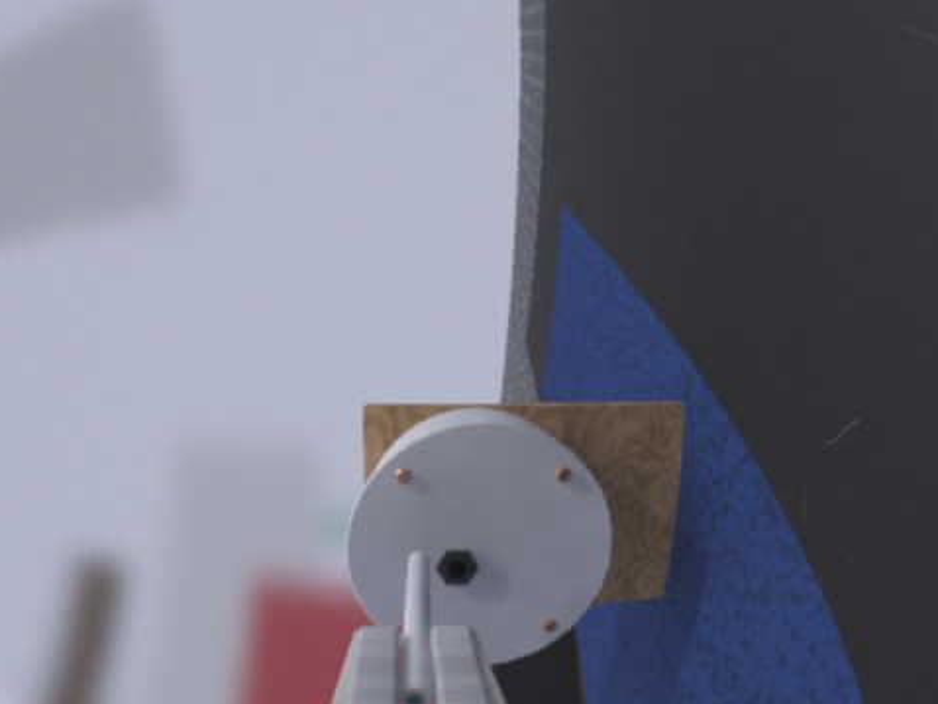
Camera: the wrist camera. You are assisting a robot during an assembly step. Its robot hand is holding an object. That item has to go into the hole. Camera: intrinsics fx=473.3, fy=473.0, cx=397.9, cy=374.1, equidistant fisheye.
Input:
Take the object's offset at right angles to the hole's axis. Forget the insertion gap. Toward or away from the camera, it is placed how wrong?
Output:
Too much toward the camera
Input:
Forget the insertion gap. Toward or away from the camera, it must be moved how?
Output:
Away from the camera
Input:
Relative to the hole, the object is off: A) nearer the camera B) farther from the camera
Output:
A
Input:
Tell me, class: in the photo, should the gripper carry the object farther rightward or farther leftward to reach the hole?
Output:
It should carry it farther rightward.
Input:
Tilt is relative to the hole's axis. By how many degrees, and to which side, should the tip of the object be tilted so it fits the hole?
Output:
3° to the right
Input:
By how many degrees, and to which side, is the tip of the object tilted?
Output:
3° to the left
